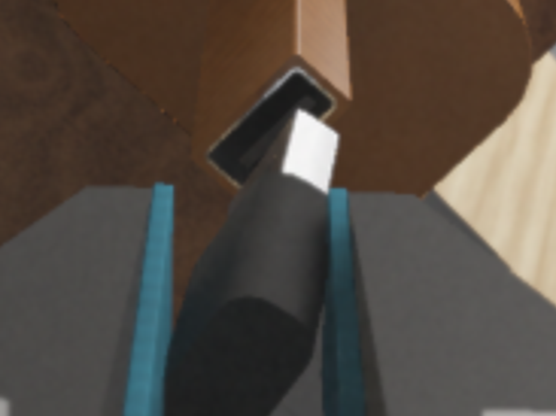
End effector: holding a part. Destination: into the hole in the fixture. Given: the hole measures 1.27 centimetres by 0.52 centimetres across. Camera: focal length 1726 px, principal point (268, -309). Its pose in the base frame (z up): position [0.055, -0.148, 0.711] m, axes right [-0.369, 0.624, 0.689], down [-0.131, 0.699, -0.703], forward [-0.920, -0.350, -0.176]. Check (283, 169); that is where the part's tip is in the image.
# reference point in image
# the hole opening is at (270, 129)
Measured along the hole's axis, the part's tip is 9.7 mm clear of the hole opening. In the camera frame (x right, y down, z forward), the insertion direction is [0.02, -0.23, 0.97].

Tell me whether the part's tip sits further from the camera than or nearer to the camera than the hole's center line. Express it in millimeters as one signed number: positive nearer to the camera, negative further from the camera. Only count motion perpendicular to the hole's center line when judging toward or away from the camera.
1.1

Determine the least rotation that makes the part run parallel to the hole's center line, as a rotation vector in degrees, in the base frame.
[3, -5, 4]

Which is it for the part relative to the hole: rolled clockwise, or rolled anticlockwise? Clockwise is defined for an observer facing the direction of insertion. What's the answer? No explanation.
anticlockwise

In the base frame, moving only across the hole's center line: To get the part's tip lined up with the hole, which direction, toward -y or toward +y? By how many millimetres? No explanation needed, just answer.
0.2 mm -y

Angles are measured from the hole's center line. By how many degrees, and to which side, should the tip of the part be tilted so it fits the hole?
7° to the left

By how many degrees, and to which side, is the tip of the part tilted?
7° to the right

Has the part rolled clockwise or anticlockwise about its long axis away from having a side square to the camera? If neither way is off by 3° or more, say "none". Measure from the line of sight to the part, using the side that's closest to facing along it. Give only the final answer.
clockwise

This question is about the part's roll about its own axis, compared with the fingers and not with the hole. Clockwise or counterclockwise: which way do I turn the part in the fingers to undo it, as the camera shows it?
counterclockwise

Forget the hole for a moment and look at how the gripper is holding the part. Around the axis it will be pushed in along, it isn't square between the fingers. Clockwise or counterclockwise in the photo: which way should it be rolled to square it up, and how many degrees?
counterclockwise, 30 degrees

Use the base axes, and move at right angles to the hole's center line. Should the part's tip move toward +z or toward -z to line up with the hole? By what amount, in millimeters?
1.8 mm -z

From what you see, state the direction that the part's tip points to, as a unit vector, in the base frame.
[-0.90, -0.43, 0.11]

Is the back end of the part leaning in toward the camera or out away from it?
away

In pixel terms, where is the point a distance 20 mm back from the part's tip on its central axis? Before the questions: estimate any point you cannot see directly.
(250, 300)

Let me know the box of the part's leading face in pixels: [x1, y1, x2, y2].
[228, 107, 340, 229]

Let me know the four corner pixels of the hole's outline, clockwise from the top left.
(205, 155), (296, 68), (335, 103), (244, 189)

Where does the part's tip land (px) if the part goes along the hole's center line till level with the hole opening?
(284, 119)

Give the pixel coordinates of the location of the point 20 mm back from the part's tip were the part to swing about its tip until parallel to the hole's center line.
(281, 294)
